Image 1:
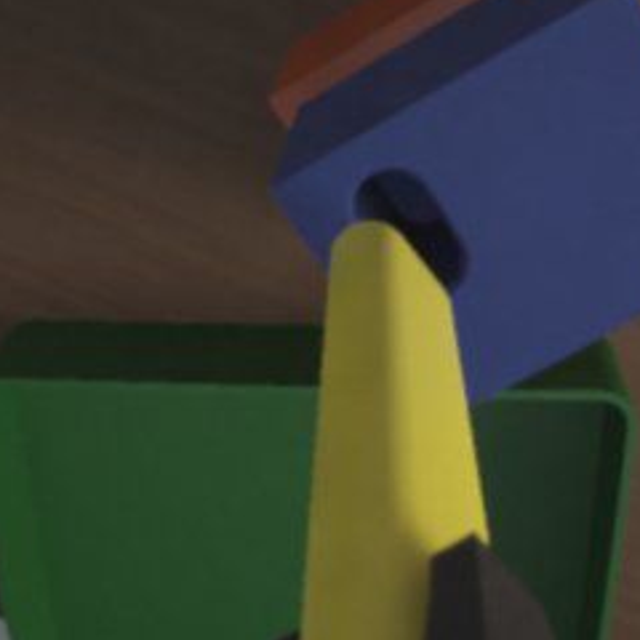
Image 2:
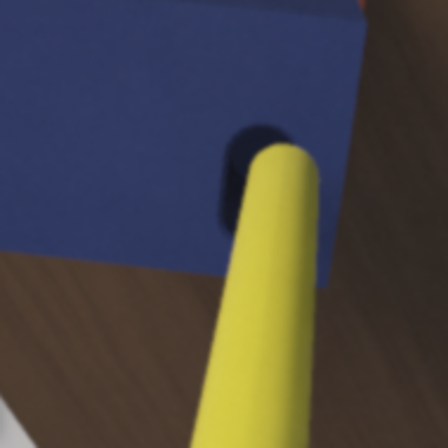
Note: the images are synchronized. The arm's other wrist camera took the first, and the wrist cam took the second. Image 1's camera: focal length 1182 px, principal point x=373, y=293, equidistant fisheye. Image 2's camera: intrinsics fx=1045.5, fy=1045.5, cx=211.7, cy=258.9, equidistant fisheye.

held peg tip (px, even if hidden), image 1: x=391, y=281
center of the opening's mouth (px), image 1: x=408, y=235
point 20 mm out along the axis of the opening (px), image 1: x=408, y=283
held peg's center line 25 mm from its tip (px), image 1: x=394, y=348
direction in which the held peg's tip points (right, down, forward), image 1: [0.00, -0.38, 0.93]
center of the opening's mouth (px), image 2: x=259, y=189
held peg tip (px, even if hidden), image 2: x=283, y=205
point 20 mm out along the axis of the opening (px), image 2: x=256, y=231
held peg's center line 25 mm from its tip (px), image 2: x=275, y=266
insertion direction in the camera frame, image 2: [0.06, -0.42, 0.91]
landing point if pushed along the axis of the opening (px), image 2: x=283, y=183
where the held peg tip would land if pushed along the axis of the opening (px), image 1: x=392, y=255
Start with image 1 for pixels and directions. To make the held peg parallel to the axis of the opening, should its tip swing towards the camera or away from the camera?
towards
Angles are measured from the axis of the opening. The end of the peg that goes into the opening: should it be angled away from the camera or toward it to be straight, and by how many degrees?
Toward the camera, 2°
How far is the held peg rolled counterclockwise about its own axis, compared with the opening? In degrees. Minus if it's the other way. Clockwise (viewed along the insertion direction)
5
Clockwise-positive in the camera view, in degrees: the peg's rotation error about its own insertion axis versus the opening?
-5°
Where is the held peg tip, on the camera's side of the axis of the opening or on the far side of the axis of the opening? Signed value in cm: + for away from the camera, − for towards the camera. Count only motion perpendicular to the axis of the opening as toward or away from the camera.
0.37
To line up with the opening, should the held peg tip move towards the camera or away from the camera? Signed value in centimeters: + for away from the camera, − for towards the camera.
-0.37
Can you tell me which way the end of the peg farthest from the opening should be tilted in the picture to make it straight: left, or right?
Left
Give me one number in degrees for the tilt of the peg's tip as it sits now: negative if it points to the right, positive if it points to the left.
+2°
